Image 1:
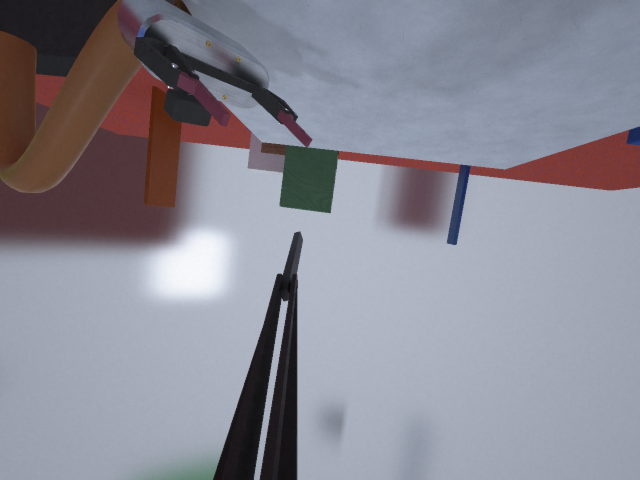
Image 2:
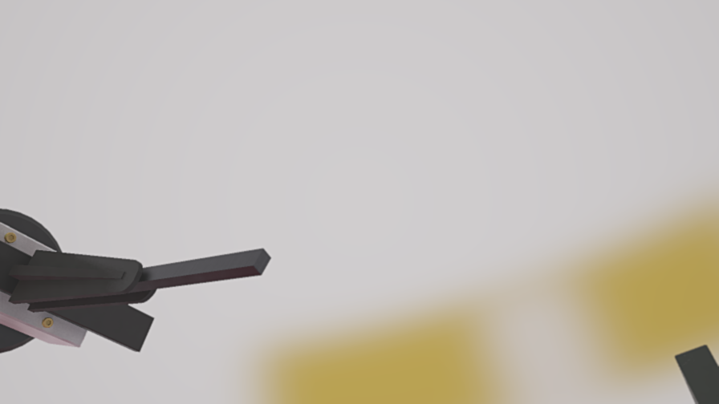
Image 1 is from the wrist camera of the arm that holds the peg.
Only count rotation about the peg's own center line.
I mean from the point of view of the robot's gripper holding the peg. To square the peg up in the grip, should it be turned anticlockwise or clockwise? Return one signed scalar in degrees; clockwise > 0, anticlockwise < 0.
+16

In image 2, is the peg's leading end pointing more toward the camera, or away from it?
toward

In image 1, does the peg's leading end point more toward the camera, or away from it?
away

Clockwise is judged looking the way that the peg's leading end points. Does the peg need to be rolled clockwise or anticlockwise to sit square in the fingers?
clockwise

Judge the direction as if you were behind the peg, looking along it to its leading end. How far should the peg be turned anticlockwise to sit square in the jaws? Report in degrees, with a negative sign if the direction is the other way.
-16
